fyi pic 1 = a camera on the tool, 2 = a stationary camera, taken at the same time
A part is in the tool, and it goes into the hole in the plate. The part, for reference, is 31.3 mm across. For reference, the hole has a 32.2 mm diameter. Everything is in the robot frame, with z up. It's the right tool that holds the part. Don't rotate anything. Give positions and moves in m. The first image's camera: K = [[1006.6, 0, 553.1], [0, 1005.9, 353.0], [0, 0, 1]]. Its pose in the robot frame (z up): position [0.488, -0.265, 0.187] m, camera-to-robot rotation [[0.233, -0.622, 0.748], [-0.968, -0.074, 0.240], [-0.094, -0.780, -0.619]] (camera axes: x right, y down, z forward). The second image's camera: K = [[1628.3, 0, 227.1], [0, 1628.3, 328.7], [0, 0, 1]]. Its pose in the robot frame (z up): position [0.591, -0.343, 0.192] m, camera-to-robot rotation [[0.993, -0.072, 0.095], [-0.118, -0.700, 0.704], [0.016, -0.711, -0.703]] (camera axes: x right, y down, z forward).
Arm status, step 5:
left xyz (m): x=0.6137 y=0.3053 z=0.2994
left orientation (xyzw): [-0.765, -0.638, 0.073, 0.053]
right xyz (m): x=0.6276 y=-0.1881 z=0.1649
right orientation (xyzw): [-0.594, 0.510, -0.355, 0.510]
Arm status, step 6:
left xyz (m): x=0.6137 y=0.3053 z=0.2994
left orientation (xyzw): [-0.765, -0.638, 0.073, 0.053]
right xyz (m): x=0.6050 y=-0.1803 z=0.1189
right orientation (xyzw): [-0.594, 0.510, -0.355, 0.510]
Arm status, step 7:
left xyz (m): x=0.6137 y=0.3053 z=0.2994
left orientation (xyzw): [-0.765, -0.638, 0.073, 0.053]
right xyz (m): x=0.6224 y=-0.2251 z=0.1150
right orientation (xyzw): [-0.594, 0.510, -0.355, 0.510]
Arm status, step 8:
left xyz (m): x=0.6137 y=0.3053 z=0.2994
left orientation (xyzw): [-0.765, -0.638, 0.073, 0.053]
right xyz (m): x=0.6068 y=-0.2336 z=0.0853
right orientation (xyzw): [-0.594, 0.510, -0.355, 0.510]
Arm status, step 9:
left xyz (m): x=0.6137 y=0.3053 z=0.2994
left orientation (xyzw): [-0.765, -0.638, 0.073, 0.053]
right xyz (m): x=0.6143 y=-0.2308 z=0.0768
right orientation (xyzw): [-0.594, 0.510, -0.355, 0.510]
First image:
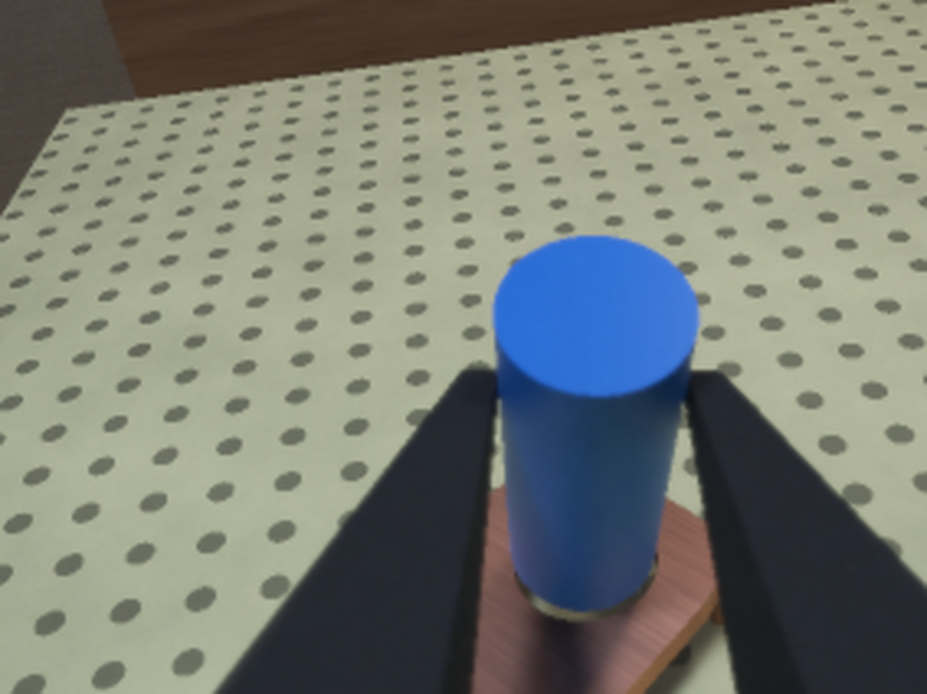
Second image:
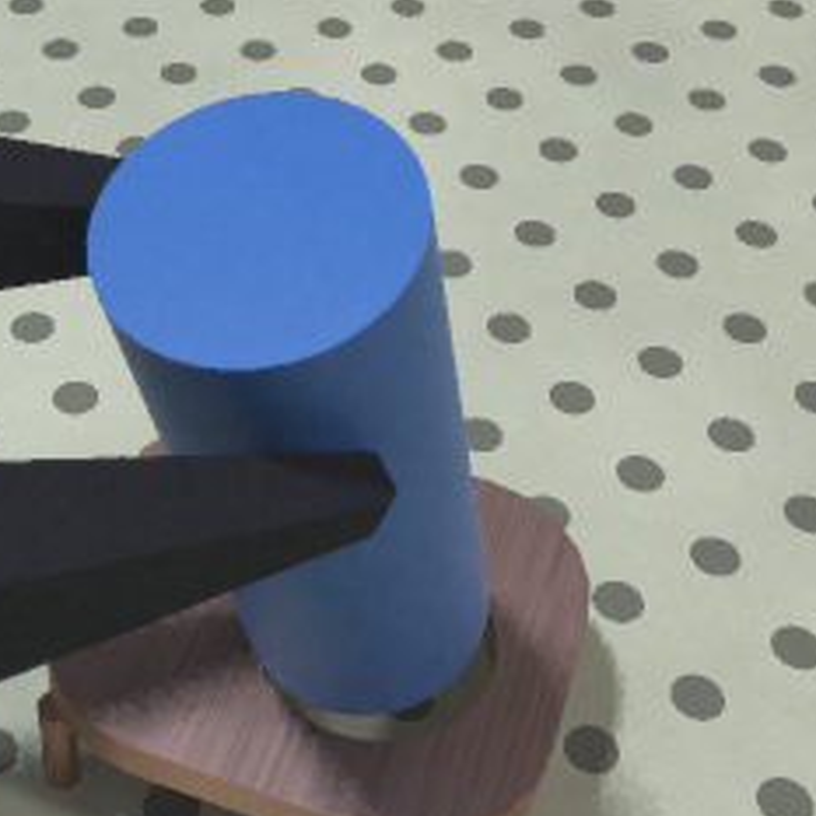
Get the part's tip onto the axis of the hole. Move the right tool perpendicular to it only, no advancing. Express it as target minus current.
x=0.0020 y=0.0004 z=0.0000
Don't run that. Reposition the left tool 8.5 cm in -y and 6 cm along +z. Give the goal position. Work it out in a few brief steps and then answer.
Now at x=0.6137 y=0.3053 z=0.2994
Move by x=0.0000 y=-0.0850 z=0.0600
x: 0.6137 + 0.0000 = 0.6137
y: 0.3053 - 0.0850 = 0.2203
z: 0.2994 + 0.0600 = 0.3594
=> x=0.6137 y=0.2203 z=0.3594
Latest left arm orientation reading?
[-0.765, -0.638, 0.073, 0.053]
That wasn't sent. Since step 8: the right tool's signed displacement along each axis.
x=0.0075 y=0.0028 z=-0.0085
